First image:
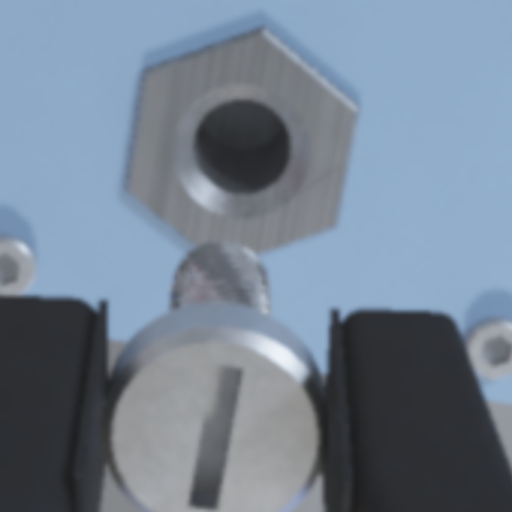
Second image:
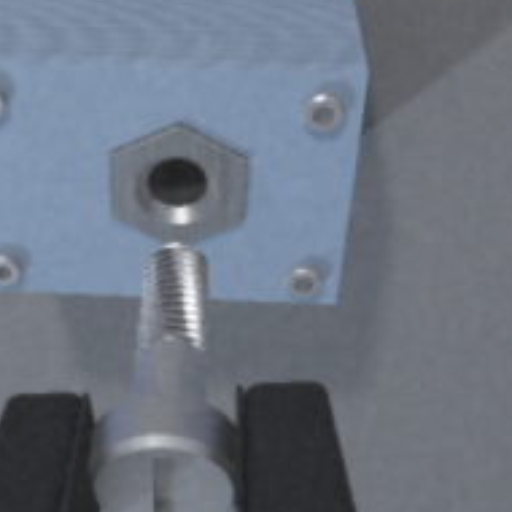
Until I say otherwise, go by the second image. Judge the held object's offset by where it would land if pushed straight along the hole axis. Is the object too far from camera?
No
